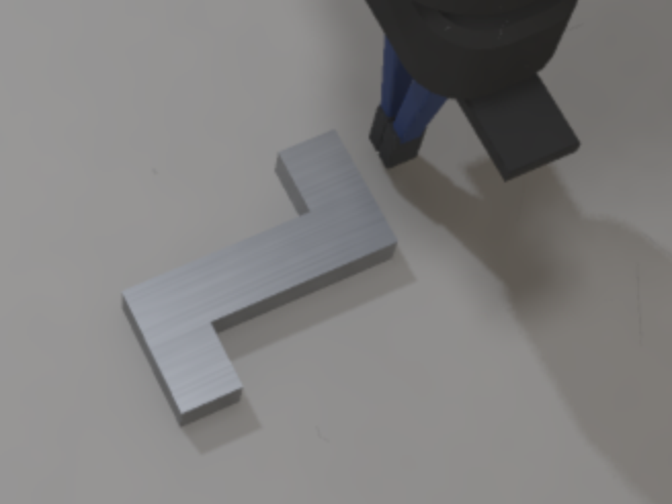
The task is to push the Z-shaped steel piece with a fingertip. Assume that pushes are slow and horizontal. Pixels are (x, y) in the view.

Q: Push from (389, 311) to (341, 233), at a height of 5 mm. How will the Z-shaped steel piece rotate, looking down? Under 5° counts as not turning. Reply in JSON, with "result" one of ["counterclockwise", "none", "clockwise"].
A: {"result": "counterclockwise"}
